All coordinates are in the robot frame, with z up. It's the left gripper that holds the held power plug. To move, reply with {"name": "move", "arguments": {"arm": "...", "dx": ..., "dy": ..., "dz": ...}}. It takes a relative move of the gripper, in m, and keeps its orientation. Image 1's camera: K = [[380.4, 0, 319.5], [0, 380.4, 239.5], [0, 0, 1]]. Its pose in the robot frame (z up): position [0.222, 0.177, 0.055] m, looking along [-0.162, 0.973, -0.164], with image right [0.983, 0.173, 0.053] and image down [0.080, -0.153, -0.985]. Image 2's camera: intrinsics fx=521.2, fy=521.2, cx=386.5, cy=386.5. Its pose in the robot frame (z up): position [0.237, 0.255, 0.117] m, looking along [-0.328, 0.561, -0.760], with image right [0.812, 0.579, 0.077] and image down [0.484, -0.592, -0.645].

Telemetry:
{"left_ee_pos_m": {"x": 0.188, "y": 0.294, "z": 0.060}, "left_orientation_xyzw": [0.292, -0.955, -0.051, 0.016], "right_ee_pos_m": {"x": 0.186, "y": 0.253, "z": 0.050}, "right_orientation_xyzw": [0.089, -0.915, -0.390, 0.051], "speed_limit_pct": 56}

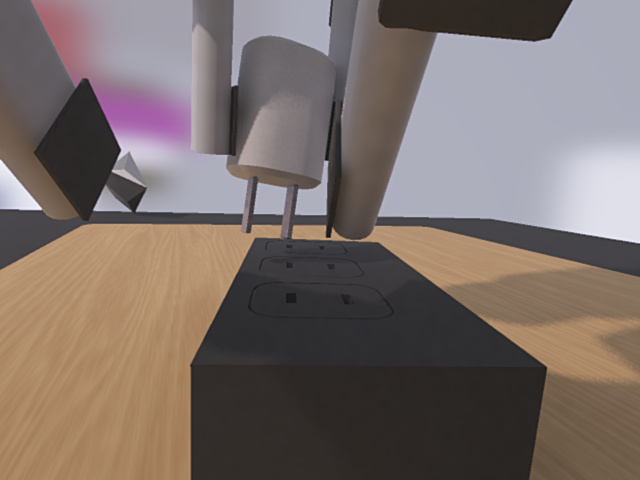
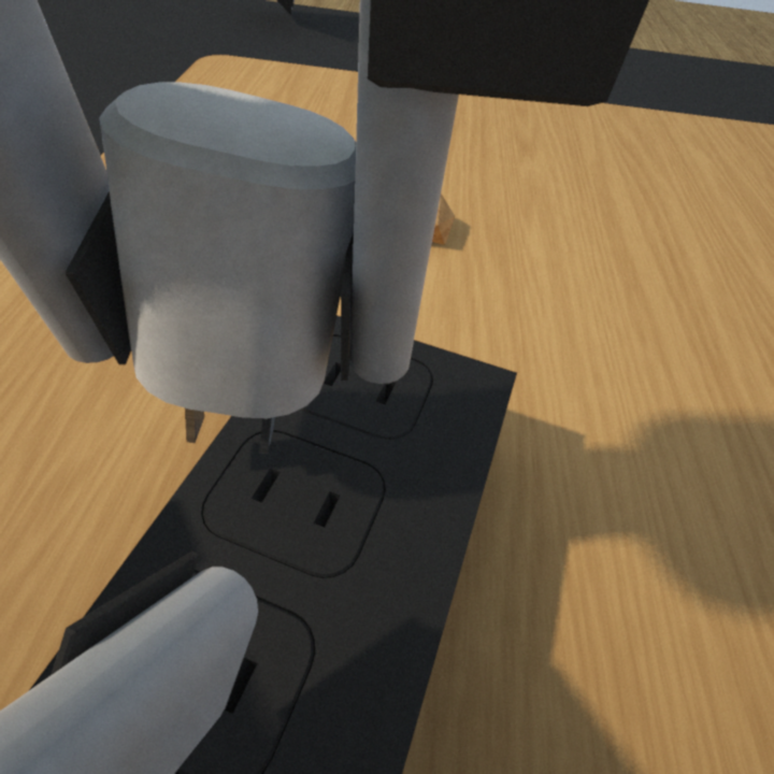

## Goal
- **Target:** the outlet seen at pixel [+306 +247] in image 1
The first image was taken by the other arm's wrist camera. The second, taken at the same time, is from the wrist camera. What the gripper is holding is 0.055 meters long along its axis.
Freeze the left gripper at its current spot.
{"name": "move", "arguments": {"arm": "left", "dx": 0.000, "dy": 0.000, "dz": 0.000}}
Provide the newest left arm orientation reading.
[0.292, -0.955, -0.051, 0.016]
